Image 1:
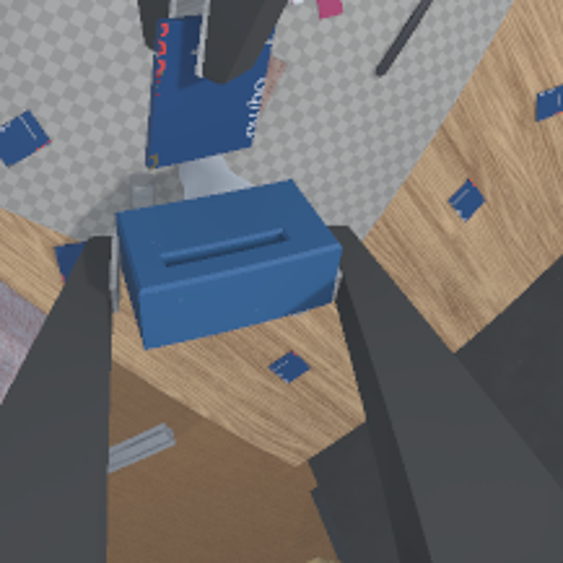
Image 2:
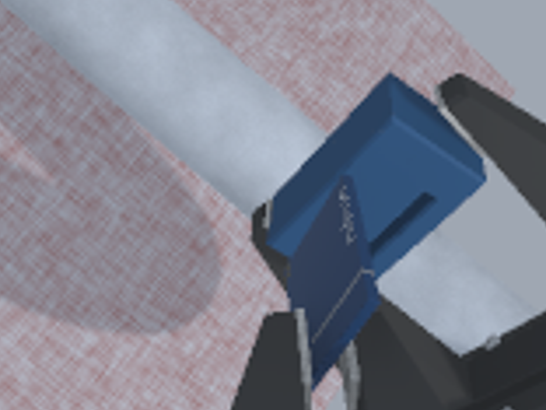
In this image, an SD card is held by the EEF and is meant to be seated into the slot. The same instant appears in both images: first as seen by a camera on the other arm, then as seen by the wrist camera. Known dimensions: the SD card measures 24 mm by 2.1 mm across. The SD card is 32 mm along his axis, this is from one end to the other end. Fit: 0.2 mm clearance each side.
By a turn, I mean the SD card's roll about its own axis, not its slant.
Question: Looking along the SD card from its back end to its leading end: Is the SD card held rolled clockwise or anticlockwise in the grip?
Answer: clockwise

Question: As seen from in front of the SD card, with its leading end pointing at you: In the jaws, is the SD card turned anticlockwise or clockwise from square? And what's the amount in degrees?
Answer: anticlockwise, 25°

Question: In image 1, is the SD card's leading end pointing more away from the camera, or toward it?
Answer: away

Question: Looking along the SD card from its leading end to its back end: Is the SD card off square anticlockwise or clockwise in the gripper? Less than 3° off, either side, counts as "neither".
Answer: anticlockwise
